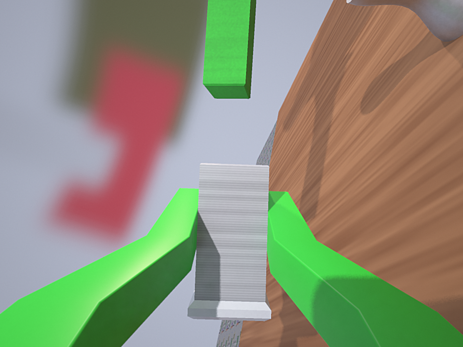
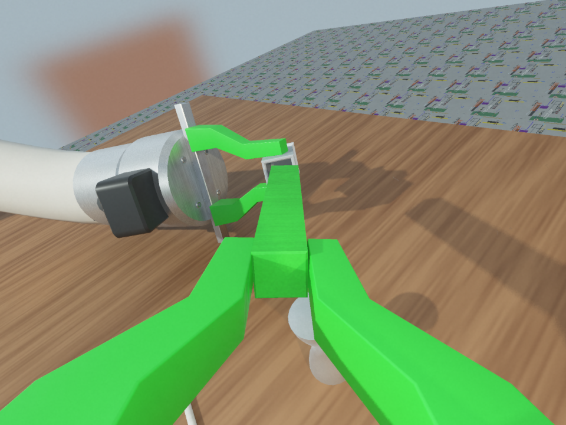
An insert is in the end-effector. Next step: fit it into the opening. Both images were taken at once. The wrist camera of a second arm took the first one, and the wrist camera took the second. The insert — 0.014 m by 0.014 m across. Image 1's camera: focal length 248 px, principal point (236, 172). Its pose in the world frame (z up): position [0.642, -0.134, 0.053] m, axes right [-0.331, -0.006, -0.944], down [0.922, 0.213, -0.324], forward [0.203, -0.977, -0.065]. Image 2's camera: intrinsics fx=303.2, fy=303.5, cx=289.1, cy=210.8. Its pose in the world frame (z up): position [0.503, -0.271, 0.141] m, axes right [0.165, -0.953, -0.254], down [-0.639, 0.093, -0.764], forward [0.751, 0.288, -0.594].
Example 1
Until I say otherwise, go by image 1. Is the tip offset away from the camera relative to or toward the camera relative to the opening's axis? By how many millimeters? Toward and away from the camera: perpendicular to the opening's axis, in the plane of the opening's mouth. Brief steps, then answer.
Image 1: tip at (228, 92), opening at (234, 166)
Image 2: tip at (285, 178), opening at (280, 173)
Let g be the gap along the axis, d the offset away from image 1's camera, and s the offset to the right in image 1
s ≈ -3.1 mm
In image 1 it looks 25.5 mm out along the axis: 1.0 g - 0.07 d = 25.5
In image 2 it looks 2.4 mm across the axis (right is positive): 0.96 d + 0.27 s = 2.4
Solving: g = 25.7 mm, d = 3.4 mm
Final answer: 3.4 mm away
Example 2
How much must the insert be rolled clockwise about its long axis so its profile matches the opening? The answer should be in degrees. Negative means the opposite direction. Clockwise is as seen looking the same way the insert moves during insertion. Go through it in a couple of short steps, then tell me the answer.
Across its tip, its midline runs from (210, 92) to (246, 92)
Matched to the opening, that would run from (209, 91) to (246, 94)
So it's rolled about 10° clockwise
Final answer: -10
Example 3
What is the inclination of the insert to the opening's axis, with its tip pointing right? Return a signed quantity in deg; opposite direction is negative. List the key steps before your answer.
Tip at (228, 92)
30 mm back along its center line: (233, 7)
If it were straight, that would be at (231, 9)
The difference has a component of 2.3 px right
At about 2.85 px/mm, that's 2.3 / 2.85 = 0.8 mm
Its rear end leans asin(0.8 / 30) = 2° that way, so its tip points left
Final answer: -2
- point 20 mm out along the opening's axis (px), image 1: (236, 106)
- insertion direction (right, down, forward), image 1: [-0.03, 1.00, -0.04]
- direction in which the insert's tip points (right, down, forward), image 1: [-0.06, 1.00, -0.02]
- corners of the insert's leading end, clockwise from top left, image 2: (272, 166), (297, 165), (297, 189), (273, 189)
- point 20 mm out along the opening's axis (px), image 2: (280, 182)
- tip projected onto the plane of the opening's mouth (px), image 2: (285, 167)
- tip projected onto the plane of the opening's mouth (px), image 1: (225, 166)
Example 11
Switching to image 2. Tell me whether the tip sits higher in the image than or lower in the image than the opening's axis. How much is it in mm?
3.8 mm higher
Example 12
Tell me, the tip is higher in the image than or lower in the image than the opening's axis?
higher
